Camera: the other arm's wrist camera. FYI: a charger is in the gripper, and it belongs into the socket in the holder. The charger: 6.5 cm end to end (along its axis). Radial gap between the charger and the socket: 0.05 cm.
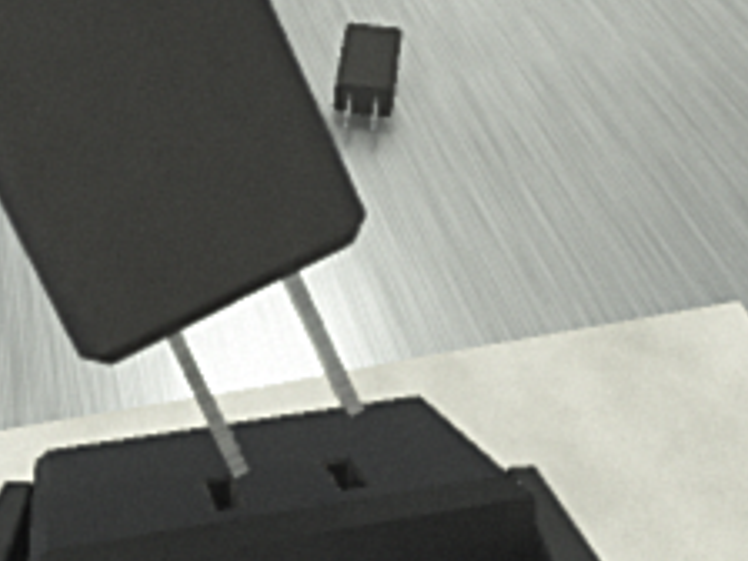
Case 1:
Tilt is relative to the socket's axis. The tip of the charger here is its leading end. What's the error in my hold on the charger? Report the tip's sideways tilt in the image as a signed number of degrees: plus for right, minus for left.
20°
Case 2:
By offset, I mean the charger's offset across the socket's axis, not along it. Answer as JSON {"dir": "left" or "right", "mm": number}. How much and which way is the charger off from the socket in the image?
{"dir": "right", "mm": 1.4}
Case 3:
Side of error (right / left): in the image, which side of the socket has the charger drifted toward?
Right
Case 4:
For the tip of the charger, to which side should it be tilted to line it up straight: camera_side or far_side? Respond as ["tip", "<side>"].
["tip", "camera_side"]
